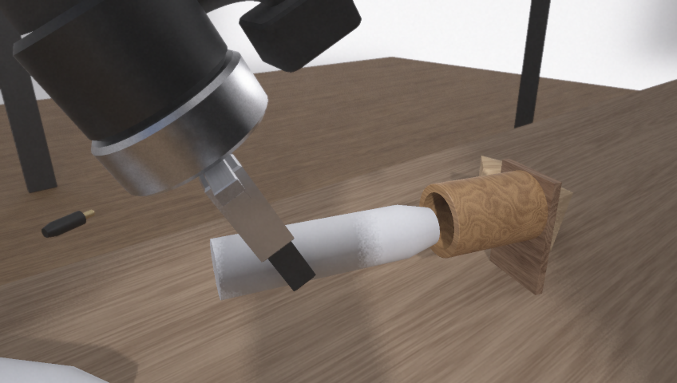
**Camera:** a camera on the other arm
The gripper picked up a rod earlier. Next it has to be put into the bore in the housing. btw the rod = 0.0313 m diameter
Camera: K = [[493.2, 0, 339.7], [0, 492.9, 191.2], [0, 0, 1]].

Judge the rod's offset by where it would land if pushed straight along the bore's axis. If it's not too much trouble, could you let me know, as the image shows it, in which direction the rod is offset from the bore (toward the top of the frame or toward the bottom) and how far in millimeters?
Toward the bottom of the frame, 2 mm

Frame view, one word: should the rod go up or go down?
up

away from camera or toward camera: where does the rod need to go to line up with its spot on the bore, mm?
toward camera, 7 mm

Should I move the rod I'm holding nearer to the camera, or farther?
I should move it nearer.

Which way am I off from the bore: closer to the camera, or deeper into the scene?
Deeper into the scene.
